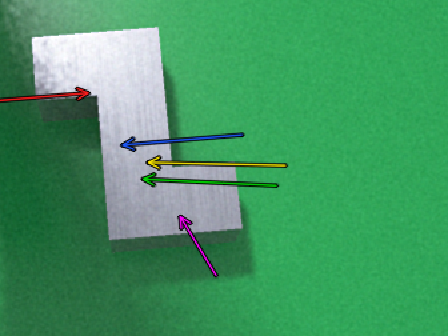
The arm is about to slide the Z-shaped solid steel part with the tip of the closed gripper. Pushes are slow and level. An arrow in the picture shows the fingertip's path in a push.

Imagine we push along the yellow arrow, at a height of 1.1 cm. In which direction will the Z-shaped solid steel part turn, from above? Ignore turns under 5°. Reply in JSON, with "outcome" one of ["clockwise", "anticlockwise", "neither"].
{"outcome": "clockwise"}
